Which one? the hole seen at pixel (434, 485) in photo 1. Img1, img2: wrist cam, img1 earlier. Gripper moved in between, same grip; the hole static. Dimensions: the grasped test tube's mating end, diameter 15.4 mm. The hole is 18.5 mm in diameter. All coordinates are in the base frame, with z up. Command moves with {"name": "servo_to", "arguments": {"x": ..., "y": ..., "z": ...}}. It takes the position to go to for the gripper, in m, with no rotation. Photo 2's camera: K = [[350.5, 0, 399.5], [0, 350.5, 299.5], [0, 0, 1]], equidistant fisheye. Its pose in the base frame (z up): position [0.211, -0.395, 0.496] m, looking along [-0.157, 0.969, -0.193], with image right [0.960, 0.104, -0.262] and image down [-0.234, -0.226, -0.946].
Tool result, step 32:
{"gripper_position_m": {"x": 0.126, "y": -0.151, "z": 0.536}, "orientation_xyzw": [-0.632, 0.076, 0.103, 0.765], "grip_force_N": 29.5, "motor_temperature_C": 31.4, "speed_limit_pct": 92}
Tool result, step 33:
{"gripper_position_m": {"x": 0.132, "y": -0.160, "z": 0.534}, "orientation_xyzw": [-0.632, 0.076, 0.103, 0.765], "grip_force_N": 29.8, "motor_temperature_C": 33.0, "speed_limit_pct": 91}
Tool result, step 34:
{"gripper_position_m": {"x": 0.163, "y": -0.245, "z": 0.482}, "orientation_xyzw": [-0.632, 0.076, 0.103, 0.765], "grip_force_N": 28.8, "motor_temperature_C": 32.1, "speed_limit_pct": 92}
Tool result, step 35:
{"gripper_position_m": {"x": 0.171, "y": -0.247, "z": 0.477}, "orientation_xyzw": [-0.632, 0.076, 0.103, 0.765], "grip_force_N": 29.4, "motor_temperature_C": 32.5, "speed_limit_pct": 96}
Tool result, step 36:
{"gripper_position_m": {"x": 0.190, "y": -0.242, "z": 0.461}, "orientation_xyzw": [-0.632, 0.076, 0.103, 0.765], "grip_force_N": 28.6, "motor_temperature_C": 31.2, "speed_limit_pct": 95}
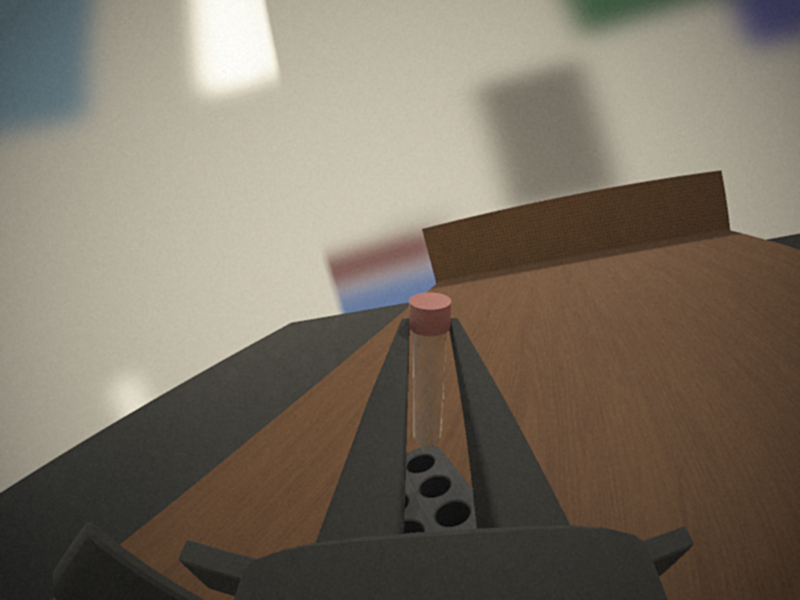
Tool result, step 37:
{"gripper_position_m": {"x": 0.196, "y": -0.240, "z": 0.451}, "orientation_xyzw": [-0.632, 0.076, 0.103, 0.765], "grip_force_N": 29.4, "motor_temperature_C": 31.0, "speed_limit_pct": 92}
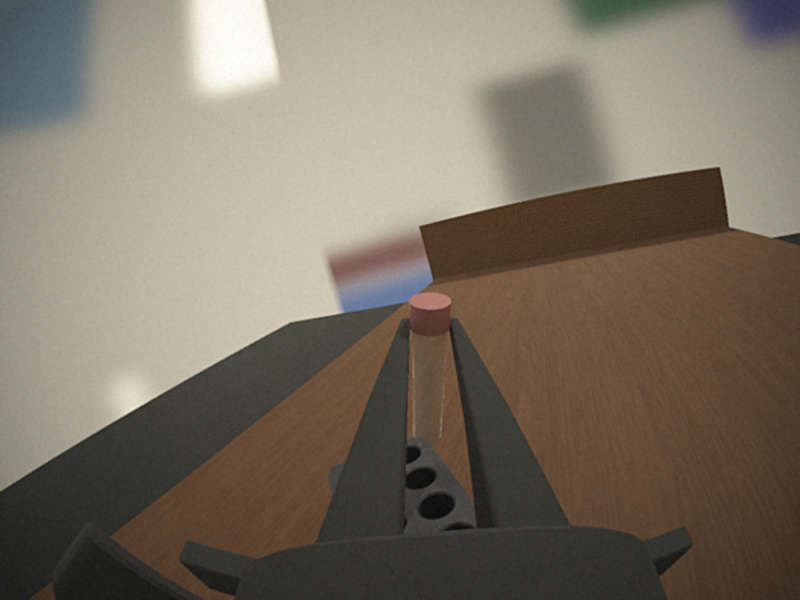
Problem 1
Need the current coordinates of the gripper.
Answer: {"x": 0.196, "y": -0.240, "z": 0.451}
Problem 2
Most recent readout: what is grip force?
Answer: 29.4 N
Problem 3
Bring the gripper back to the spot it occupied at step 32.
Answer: {"name": "servo_to", "arguments": {"x": 0.126, "y": -0.151, "z": 0.536}}
